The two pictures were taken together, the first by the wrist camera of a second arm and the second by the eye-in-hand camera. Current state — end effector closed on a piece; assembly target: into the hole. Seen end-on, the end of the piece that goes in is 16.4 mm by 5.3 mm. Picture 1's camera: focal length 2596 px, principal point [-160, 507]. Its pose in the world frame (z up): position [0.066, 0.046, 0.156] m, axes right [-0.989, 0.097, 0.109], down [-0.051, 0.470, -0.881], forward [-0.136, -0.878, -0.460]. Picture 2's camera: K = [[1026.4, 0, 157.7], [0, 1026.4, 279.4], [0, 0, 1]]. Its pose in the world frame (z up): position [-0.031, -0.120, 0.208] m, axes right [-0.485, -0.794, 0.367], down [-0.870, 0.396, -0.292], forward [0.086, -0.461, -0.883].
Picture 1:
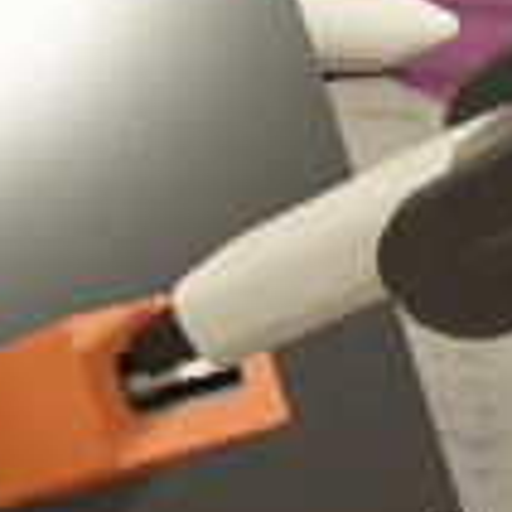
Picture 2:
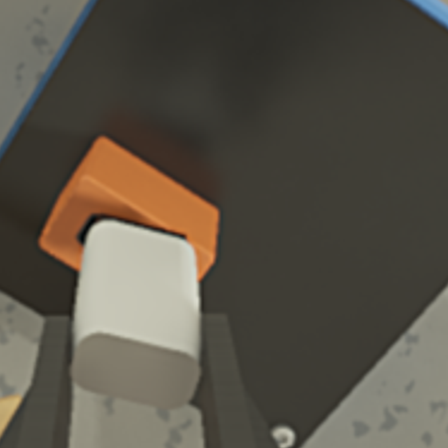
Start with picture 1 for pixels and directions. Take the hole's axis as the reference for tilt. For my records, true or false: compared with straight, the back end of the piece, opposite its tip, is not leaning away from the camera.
False
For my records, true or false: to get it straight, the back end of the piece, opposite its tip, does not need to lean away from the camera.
True
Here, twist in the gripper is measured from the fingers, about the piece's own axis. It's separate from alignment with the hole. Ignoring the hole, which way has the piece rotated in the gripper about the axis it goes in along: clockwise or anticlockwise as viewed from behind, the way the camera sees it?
clockwise
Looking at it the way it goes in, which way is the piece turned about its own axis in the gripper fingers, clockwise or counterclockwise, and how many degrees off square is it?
15° clockwise
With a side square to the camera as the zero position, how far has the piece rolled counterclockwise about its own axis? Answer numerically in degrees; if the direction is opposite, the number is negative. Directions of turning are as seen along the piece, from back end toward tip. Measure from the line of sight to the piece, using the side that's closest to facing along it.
+8
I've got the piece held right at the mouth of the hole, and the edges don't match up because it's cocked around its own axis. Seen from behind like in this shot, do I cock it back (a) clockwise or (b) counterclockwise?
a
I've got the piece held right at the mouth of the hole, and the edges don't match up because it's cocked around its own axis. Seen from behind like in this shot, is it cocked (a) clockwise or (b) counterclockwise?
b
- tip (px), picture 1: [177, 328]
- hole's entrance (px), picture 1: [181, 371]
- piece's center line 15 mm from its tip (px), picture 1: [277, 280]
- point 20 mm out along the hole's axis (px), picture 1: [311, 321]
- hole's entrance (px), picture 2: [125, 251]
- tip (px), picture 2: [139, 236]
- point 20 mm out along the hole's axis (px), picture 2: [111, 304]
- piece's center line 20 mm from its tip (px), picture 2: [138, 287]
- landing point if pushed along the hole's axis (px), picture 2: [140, 233]
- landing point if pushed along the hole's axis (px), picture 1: [170, 331]
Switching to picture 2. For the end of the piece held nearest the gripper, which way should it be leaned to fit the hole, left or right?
left
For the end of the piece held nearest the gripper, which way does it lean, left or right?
right
